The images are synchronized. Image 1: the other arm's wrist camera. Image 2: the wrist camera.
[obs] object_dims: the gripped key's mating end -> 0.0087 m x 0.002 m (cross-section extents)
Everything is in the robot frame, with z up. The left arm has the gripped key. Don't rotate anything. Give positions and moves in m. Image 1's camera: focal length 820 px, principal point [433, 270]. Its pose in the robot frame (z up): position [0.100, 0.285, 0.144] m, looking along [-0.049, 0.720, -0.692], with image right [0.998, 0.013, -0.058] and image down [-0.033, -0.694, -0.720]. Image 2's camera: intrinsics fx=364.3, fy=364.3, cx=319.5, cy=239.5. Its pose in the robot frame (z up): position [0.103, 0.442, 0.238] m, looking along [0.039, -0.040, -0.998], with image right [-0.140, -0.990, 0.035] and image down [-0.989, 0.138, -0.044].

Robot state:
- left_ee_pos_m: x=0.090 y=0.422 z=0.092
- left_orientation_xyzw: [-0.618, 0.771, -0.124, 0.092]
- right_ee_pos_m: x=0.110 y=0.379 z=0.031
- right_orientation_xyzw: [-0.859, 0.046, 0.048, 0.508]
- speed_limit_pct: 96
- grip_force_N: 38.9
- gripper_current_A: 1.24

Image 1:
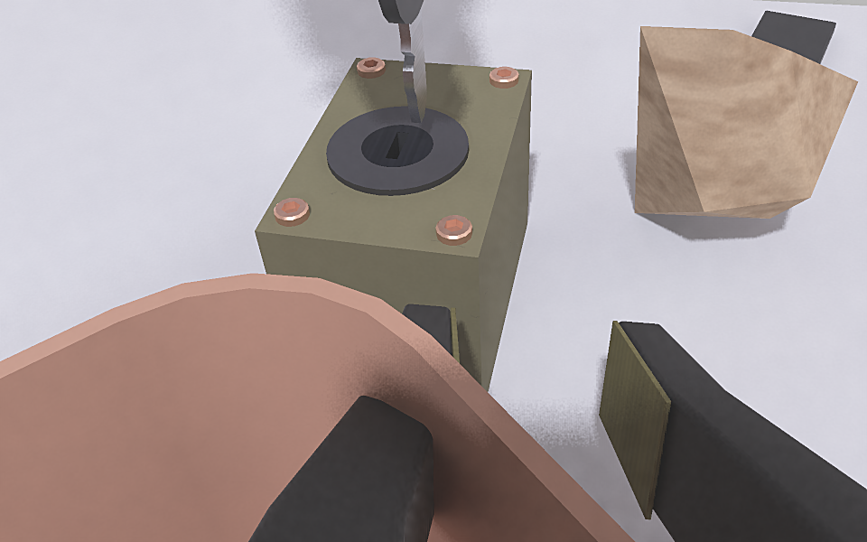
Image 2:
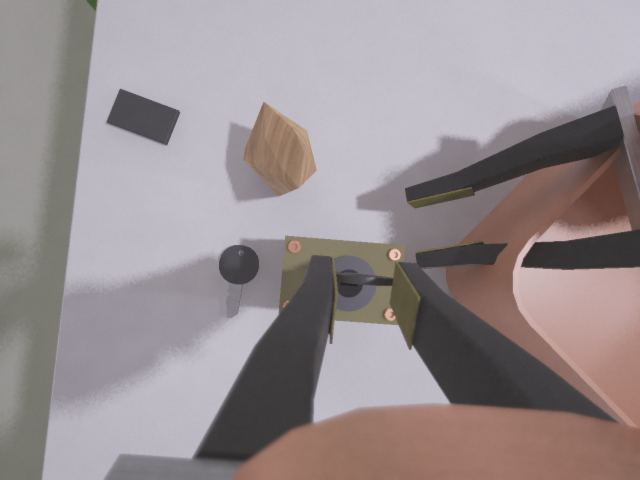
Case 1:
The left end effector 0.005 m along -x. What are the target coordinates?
x=0.085 y=0.422 z=0.092
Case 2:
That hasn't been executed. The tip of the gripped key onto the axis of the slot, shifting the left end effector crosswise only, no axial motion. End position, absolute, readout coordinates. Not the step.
x=0.085 y=0.423 z=0.092
